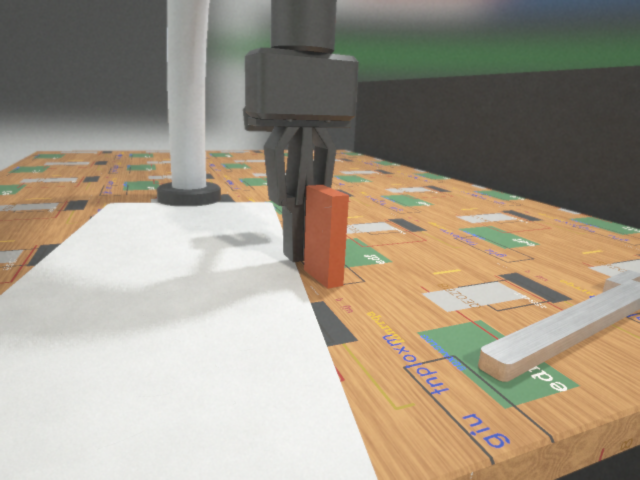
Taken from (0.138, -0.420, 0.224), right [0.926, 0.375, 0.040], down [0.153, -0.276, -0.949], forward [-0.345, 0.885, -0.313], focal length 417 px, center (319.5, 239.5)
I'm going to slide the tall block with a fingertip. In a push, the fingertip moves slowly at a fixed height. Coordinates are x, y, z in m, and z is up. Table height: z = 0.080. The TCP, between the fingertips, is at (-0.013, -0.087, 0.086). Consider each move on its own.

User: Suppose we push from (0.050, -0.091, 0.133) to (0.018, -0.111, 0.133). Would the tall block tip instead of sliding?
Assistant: Yes.

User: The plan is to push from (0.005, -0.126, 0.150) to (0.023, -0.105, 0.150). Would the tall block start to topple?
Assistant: Yes

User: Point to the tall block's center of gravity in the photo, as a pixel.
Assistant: (324, 235)
